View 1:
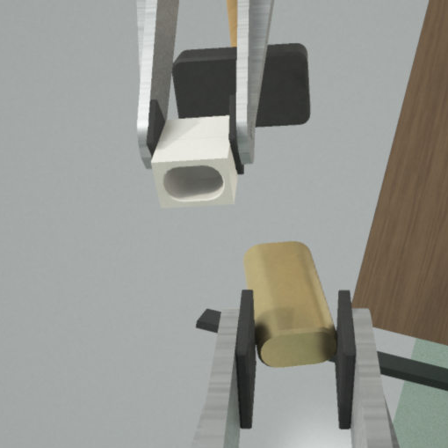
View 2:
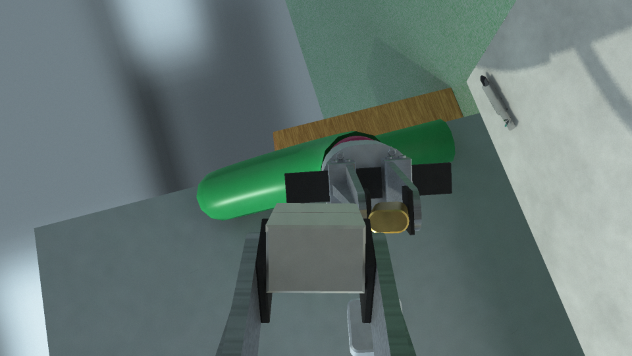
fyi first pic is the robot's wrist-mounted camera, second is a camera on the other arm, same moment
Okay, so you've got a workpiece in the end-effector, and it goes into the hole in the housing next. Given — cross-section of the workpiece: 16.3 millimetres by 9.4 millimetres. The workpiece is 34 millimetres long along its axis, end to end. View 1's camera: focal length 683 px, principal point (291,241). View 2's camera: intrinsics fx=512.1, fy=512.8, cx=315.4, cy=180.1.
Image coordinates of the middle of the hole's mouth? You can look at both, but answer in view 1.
(193,183)
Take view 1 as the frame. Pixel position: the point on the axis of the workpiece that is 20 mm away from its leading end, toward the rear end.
(288,307)
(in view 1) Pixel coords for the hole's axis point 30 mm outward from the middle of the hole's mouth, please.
(179,239)
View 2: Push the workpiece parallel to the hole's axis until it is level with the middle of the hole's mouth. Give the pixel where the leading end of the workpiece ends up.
(411,257)
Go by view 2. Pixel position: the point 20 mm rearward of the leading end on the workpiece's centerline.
(389,215)
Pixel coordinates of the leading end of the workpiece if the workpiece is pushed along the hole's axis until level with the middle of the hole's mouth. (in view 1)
(281,155)
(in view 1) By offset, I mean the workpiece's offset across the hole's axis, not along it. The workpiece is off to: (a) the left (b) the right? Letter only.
b
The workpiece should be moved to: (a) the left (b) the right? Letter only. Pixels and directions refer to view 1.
a
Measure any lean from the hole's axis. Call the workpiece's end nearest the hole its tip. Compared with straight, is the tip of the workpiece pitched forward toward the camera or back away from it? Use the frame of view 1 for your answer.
The tip is pitched back away from the camera.
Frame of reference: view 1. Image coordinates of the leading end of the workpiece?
(277,257)
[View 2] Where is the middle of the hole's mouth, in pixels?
(316,230)
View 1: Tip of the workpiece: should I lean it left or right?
Right.
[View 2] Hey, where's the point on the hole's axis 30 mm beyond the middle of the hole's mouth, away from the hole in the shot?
(317,211)
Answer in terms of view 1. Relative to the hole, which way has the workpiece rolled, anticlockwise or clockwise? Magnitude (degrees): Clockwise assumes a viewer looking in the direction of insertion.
4° clockwise
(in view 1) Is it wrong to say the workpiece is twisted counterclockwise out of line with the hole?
Yes
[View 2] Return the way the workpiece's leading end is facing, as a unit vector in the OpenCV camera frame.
[-0.16, 0.05, -0.98]
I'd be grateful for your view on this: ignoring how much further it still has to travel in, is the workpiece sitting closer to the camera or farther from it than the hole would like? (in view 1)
closer
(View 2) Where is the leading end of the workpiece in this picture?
(388,221)
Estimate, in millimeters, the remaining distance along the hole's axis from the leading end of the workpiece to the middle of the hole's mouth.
52 mm
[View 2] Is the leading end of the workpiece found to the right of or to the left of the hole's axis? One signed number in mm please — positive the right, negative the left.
+28
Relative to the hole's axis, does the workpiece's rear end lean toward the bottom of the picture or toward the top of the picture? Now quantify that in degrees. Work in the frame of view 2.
4° down
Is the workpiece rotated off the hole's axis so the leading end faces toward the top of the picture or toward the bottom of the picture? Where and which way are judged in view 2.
Up
